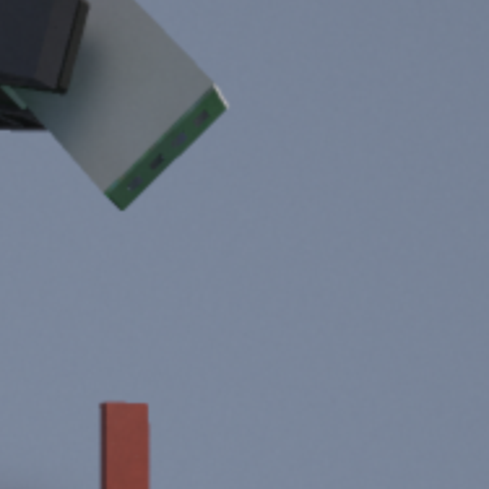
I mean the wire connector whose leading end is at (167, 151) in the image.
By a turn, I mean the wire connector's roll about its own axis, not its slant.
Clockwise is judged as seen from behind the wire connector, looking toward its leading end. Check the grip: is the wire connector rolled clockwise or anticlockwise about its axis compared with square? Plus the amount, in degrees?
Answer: 14 deg anticlockwise

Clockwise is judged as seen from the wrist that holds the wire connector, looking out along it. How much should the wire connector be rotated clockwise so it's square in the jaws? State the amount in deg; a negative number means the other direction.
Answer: 14

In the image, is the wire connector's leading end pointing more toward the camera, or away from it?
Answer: Toward

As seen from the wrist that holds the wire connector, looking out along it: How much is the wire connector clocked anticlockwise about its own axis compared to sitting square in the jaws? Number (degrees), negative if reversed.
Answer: 14
